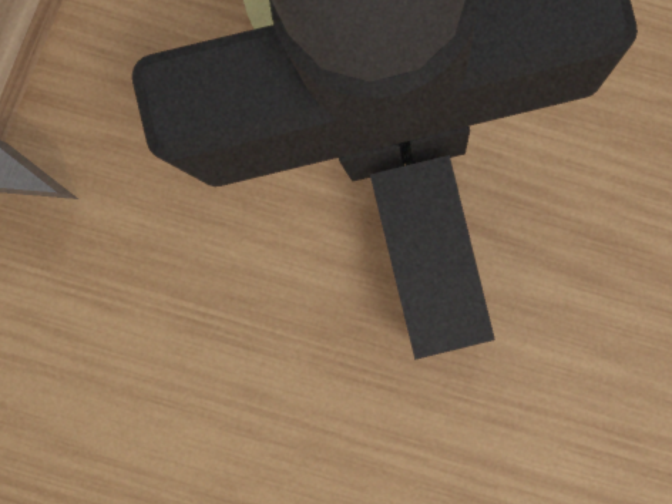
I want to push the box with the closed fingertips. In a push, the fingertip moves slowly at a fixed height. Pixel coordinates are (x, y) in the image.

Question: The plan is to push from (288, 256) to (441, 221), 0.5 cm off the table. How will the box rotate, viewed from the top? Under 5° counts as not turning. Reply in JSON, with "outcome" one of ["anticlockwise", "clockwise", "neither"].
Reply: {"outcome": "clockwise"}
